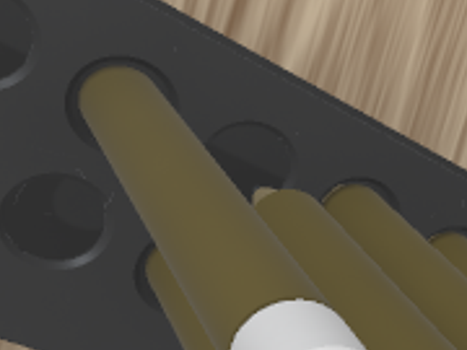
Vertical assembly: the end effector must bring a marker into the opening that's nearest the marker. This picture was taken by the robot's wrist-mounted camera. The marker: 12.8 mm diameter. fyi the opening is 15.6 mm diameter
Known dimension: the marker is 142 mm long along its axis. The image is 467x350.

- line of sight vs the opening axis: 21°
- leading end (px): (257, 189)
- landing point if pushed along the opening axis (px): (247, 178)
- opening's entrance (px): (249, 167)
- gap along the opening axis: 6.7 mm
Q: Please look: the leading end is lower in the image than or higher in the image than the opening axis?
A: lower
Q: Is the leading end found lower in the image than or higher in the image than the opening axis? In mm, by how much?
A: 2.0 mm lower
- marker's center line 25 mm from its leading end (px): (295, 234)
